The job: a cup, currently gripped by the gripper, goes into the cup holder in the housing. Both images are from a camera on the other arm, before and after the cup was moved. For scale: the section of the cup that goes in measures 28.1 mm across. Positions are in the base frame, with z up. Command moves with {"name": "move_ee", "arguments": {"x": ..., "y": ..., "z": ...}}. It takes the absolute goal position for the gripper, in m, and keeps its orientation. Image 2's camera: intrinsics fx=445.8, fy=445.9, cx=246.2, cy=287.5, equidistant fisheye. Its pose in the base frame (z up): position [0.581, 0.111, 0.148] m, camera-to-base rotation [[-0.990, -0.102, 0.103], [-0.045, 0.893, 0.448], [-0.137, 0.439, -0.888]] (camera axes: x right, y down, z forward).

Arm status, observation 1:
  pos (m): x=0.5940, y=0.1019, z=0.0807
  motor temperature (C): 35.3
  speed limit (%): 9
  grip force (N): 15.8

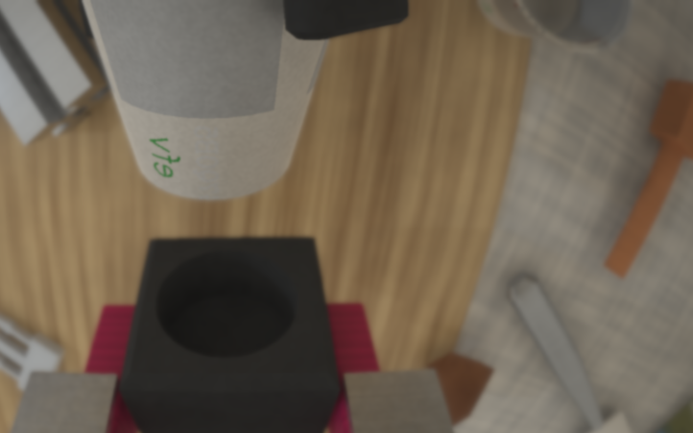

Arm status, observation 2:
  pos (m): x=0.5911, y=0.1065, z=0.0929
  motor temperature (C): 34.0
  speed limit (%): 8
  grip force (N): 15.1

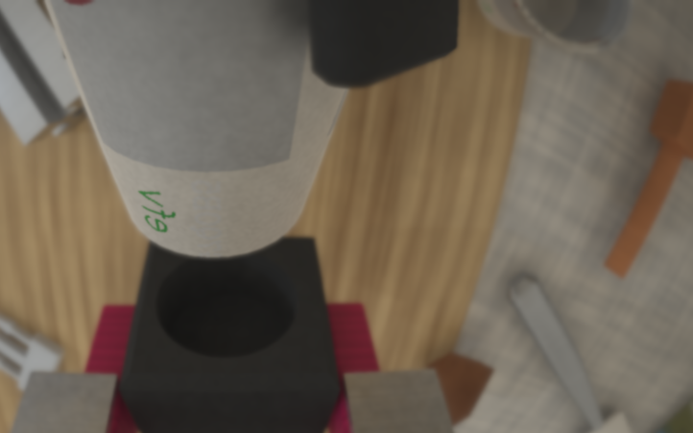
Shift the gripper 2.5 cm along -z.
{"name": "move_ee", "arguments": {"x": 0.5911, "y": 0.1065, "z": 0.0679}}
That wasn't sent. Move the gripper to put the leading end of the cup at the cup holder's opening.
{"name": "move_ee", "arguments": {"x": 0.5915, "y": 0.1342, "z": 0.0768}}
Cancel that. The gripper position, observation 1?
x=0.5940, y=0.1019, z=0.0807
